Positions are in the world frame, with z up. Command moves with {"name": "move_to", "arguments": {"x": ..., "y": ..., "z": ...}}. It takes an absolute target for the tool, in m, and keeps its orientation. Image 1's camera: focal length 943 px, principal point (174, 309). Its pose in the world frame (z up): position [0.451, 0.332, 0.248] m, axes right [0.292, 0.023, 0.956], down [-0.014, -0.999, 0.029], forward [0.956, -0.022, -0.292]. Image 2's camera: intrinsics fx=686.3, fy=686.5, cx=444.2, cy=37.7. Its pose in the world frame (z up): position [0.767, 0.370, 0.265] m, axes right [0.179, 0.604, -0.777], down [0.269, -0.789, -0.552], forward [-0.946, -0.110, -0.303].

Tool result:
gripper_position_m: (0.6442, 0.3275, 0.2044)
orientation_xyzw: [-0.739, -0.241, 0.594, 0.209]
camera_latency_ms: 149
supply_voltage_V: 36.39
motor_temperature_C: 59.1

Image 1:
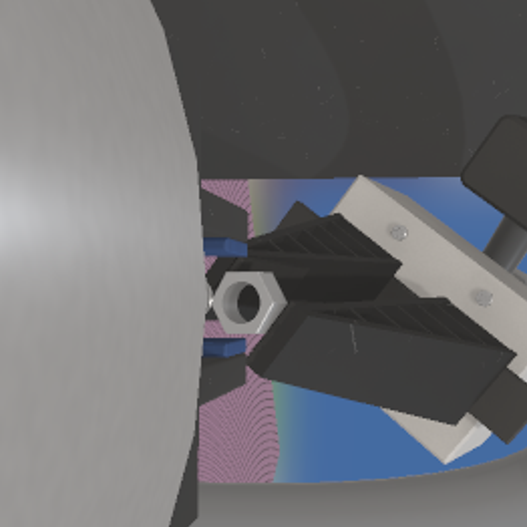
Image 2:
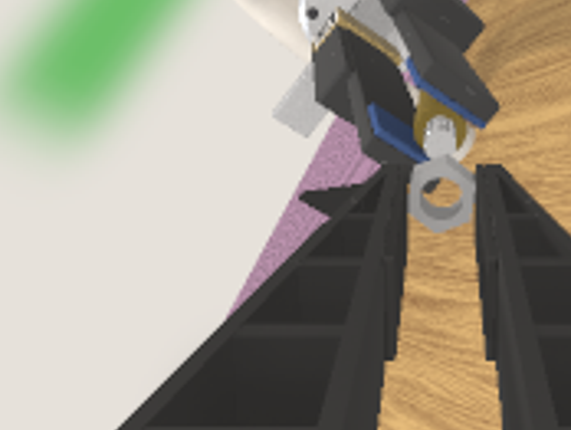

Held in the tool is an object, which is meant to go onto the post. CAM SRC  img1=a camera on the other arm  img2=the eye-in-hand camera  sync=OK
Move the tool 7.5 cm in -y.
{"name": "move_to", "arguments": {"x": 0.6442, "y": 0.2525, "z": 0.2044}}

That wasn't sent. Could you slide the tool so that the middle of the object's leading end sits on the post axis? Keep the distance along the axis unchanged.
{"name": "move_to", "arguments": {"x": 0.6438, "y": 0.3286, "z": 0.2060}}
